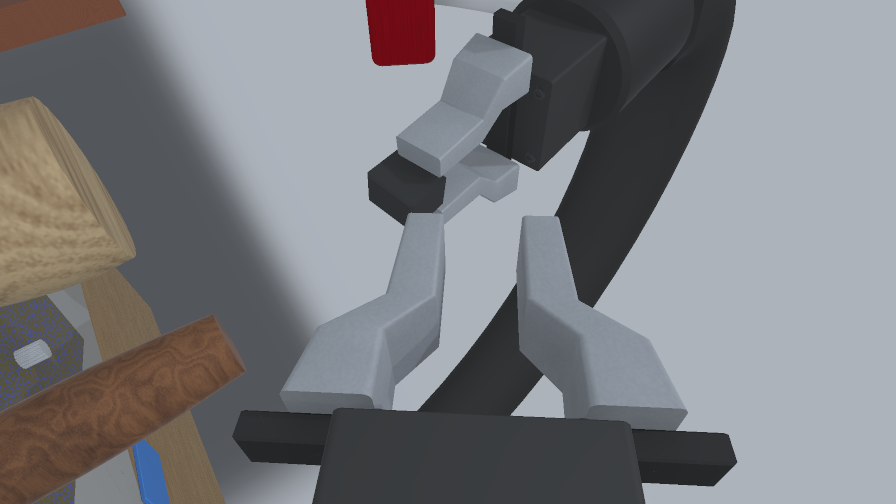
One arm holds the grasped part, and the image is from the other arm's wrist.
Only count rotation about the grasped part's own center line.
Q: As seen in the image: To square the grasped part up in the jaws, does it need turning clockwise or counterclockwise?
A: Counterclockwise
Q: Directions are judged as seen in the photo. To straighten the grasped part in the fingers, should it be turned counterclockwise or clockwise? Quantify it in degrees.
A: Counterclockwise, 8 degrees
